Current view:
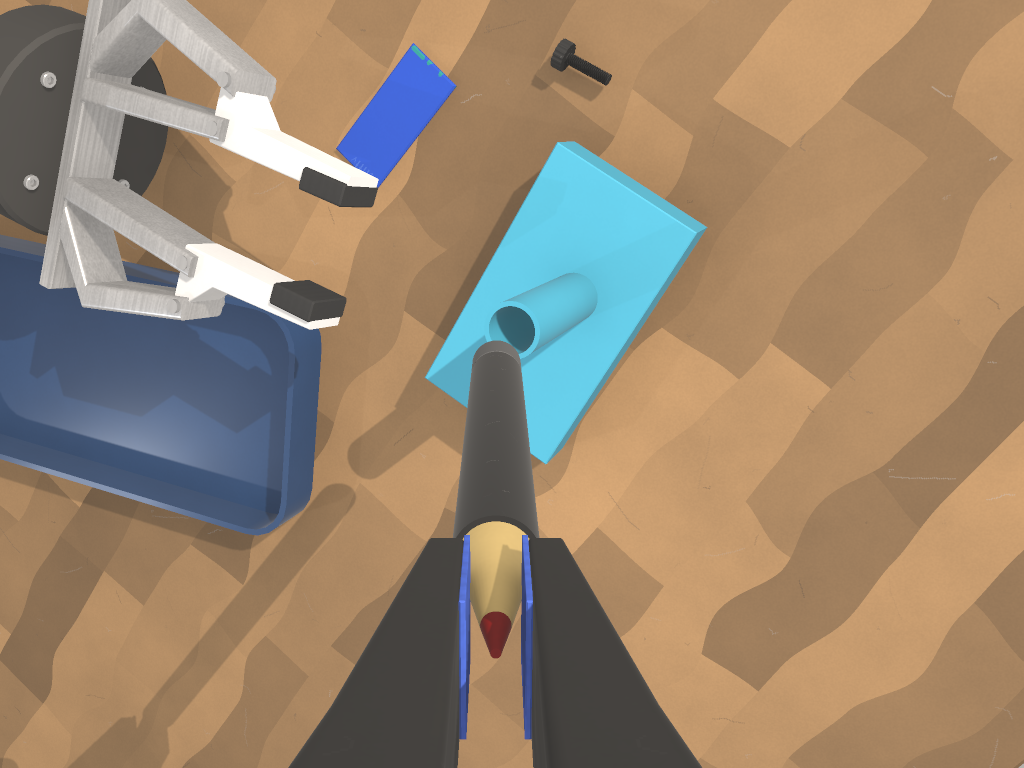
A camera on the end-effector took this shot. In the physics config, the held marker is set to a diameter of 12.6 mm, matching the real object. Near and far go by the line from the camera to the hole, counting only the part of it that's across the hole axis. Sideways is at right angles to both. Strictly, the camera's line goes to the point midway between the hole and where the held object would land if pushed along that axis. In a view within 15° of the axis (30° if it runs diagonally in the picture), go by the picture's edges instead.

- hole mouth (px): (511, 330)
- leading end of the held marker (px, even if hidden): (496, 363)
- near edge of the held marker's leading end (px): (513, 352)
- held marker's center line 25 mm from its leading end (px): (496, 386)
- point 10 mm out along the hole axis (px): (498, 337)
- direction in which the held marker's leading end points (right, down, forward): [-0.01, -0.24, 0.97]
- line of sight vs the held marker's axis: 13°
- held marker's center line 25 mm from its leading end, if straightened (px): (458, 386)
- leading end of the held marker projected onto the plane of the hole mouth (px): (511, 354)
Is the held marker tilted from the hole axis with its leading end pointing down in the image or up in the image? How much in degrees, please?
11° up
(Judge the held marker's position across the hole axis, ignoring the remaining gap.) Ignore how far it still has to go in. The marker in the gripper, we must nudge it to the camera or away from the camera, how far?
To the camera, 3.6 mm.
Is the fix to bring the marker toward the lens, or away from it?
Toward the lens, 3.6 mm.
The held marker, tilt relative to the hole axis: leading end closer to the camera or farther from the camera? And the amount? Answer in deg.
18° farther
